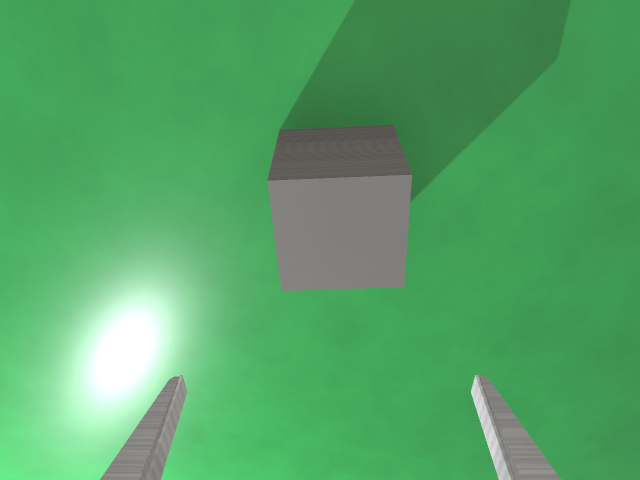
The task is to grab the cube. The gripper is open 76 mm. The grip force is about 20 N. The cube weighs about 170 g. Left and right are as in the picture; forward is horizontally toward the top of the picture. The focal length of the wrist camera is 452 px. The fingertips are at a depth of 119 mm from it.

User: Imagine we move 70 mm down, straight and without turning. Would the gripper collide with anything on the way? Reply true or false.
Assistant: false

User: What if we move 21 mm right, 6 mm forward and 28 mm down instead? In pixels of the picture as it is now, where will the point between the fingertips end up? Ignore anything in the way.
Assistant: (396, 298)

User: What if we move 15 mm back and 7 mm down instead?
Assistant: (327, 398)

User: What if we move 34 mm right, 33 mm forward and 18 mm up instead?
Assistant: (508, 346)
